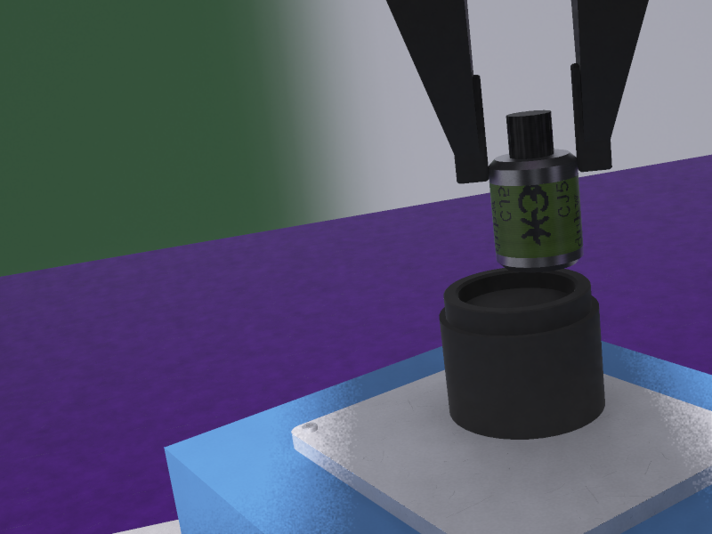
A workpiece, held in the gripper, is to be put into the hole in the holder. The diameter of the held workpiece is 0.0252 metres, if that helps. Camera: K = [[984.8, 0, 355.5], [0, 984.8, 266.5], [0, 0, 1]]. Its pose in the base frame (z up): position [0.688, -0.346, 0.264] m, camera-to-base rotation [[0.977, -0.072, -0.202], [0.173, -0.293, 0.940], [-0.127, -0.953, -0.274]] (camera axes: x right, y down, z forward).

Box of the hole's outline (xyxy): [457, 269, 575, 307]
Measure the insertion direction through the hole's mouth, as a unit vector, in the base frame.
[0.00, 0.00, -1.00]
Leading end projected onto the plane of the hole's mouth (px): (541, 285)
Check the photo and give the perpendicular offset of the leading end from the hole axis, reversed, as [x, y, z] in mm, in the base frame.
[-7.6, -0.3, 0.0]
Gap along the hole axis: 0.69 cm
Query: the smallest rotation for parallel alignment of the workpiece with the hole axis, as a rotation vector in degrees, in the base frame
[2, 0, 0]
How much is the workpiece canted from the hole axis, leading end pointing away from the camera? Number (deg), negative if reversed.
-2
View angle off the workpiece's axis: 76 degrees
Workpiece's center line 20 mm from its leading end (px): (534, 195)
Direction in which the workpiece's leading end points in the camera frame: [0.12, 0.96, 0.23]
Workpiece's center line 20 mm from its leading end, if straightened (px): (534, 196)
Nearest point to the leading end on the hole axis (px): (514, 265)
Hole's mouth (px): (516, 287)
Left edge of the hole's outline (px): (457, 291)
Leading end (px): (540, 262)
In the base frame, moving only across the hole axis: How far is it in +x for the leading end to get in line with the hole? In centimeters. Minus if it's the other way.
-0.76
